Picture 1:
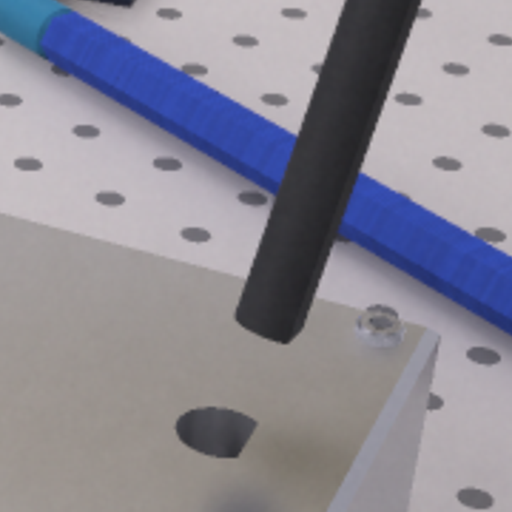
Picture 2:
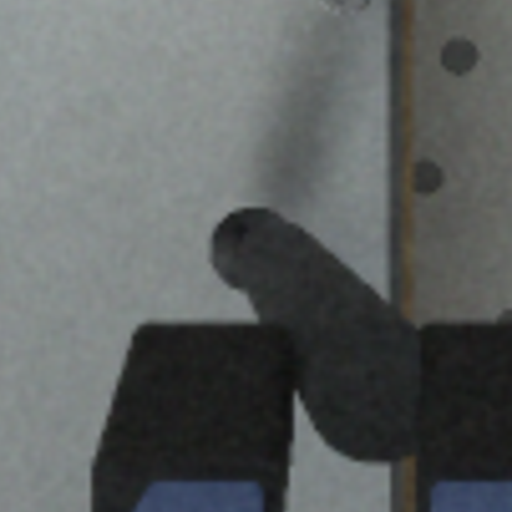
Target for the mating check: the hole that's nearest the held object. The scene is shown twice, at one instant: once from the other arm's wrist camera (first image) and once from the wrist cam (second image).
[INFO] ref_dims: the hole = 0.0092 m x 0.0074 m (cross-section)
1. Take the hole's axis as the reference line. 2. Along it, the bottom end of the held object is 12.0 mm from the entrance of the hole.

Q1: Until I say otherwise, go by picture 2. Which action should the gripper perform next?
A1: Swing the held object's rear end 4° to the left and 17° further from the camera, pivoting on its tip. Move the held object 2.4 mm to the left and 3.7 mm further from the camera. Then push it straight in.
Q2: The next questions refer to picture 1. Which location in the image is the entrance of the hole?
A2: [220, 432]
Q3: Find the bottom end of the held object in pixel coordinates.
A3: [273, 328]
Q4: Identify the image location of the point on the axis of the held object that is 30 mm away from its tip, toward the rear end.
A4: [371, 53]
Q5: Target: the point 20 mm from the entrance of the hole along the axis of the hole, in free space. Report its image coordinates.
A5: [243, 267]
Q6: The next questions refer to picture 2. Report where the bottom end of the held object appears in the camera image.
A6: [278, 263]
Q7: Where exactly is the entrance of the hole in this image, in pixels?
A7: [255, 250]
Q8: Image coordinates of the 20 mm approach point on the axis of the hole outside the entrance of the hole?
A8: [241, 327]
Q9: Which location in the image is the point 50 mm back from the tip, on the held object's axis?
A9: [324, 321]
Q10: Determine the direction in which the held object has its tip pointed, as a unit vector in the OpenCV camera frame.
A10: [-0.12, 0.00, 0.99]
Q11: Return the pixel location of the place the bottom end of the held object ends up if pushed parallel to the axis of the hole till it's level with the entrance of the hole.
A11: [285, 220]
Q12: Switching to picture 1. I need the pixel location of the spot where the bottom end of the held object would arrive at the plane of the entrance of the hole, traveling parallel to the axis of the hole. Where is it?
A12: [258, 425]
